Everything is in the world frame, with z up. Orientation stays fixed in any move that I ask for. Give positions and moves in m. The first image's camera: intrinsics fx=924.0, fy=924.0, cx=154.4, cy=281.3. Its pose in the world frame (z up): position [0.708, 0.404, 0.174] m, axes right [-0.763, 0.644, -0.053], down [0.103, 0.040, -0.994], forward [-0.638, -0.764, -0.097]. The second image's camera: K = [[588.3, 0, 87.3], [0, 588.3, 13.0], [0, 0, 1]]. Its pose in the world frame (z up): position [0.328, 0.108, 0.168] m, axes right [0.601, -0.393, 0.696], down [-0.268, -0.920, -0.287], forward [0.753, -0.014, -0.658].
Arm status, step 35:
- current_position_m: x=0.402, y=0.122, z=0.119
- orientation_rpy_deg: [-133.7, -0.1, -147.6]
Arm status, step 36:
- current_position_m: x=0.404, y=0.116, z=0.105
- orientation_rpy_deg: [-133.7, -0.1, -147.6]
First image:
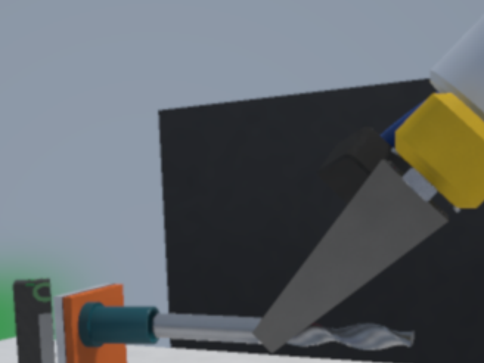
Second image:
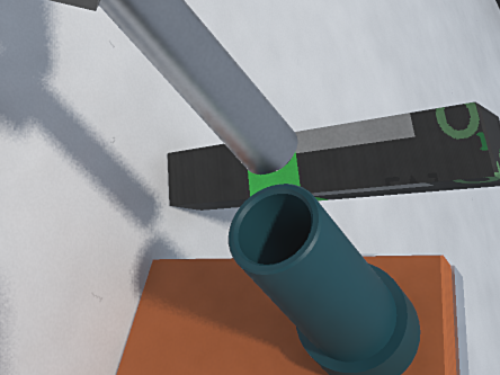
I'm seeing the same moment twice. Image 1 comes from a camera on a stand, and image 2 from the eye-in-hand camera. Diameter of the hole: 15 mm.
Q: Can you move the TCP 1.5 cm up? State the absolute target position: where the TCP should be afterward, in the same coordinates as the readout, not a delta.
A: x=0.404, y=0.116, z=0.120

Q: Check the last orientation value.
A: [-133.7, -0.1, -147.6]
